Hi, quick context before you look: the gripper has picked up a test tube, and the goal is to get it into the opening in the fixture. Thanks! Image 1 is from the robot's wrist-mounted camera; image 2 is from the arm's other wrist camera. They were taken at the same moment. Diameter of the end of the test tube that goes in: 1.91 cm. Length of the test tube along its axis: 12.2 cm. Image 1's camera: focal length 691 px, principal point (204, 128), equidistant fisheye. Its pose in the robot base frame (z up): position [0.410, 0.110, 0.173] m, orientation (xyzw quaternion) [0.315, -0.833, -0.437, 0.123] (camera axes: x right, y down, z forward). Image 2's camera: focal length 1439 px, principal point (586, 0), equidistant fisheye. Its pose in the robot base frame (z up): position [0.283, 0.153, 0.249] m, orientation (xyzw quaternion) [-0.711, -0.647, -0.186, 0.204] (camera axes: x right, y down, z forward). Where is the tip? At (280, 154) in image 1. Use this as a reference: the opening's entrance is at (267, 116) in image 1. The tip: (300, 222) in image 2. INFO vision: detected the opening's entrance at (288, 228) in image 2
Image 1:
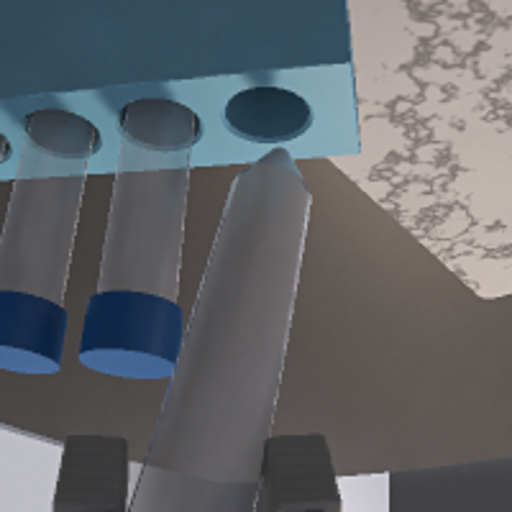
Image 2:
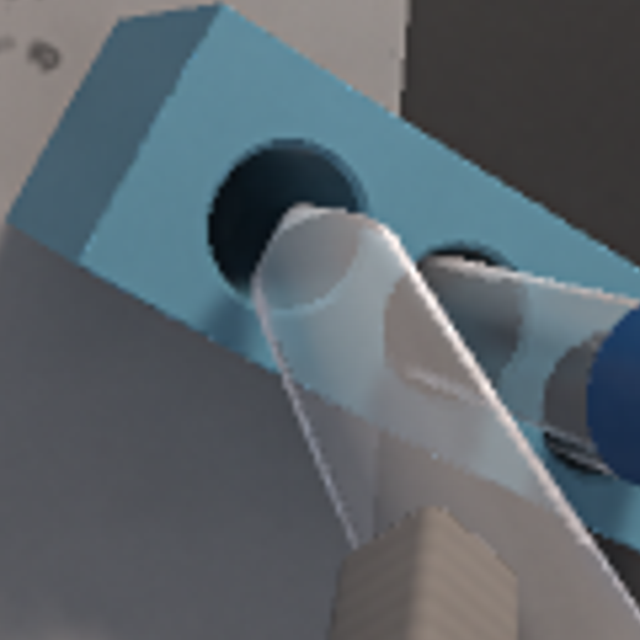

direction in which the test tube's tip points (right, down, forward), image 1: [0.22, -0.55, 0.81]
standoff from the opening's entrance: 12.3 mm
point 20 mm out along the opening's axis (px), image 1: (265, 180)
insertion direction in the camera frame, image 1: [0.07, -0.81, 0.59]
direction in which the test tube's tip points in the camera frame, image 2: [-0.39, -0.29, 0.87]
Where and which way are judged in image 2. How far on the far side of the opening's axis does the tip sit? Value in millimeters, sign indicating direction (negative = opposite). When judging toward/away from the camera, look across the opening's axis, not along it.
-3.4
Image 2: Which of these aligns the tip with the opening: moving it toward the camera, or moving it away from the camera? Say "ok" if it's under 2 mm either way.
away
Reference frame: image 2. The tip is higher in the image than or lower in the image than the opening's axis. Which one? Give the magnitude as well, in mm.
1.2 mm higher
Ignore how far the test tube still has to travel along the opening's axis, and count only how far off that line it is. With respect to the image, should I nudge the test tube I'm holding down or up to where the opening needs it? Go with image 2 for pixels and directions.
down
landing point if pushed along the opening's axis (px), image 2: (268, 214)
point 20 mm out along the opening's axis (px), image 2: (343, 243)
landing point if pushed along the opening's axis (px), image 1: (280, 116)
